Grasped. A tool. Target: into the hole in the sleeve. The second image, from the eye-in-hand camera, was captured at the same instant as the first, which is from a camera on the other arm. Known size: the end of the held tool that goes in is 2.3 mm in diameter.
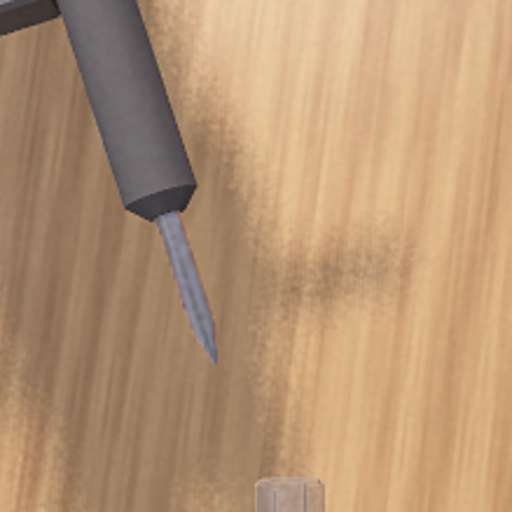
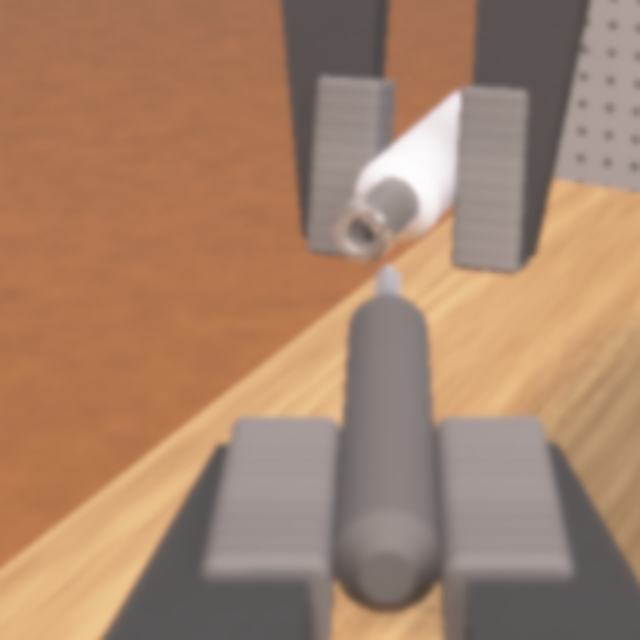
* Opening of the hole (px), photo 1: (289, 479)
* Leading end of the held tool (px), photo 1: (216, 364)
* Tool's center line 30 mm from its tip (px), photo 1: (110, 43)
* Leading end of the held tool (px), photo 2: (388, 266)
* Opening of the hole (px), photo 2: (359, 235)
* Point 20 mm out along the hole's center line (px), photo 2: (283, 307)
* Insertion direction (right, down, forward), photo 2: [0.30, -0.12, 0.95]
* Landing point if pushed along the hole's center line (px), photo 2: (420, 231)
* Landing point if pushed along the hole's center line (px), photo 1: (216, 481)

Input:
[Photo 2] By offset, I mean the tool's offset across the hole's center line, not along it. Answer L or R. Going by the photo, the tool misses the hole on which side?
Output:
R

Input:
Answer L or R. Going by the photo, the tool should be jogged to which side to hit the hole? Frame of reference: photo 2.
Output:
L

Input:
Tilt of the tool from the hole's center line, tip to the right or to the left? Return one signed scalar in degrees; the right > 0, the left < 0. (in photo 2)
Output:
-18.1

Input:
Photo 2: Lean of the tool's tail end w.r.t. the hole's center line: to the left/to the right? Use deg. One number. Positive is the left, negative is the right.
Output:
-18.1

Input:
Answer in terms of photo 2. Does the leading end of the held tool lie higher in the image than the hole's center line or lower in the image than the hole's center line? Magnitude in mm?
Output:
Higher, 1.0 mm

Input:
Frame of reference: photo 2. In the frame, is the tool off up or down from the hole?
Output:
up

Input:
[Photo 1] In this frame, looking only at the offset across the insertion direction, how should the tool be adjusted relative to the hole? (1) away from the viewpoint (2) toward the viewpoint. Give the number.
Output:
1

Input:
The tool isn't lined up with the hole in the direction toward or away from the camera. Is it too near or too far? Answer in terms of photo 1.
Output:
Too near
